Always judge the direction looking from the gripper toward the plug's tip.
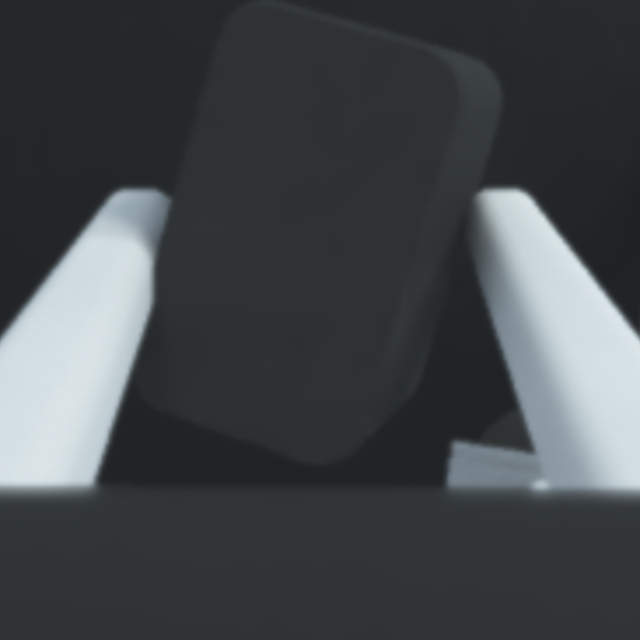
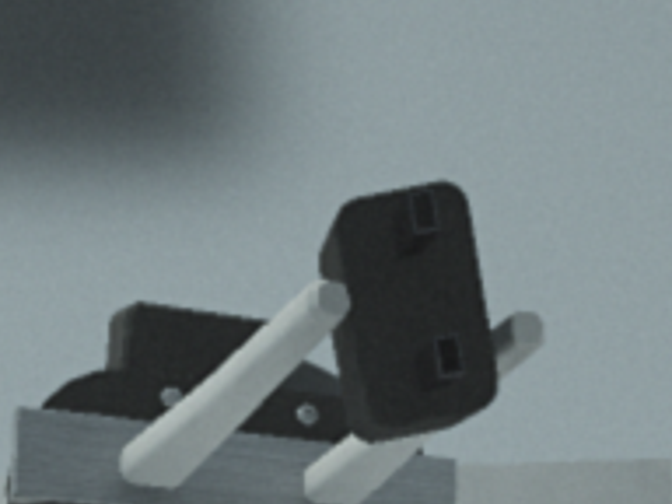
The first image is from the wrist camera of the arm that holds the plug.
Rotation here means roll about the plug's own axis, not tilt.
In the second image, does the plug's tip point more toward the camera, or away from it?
toward

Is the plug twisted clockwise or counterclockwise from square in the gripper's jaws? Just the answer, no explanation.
clockwise

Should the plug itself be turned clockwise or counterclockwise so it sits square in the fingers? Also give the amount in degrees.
counterclockwise, 16°
